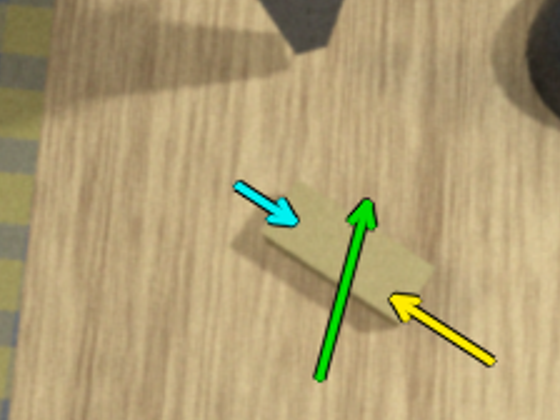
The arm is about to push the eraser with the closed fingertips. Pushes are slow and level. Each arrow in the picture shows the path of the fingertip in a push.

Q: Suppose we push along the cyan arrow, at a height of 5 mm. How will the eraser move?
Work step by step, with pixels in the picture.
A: The push goes from [238, 185] to [292, 221].
In the picture, it goes mostly right.
The center of mass is at [348, 255].
The push's line passes through the center of mass.
Pushing right, through the center of mass, slides it with almost no turn.
Answer: It slides along with almost no turn.
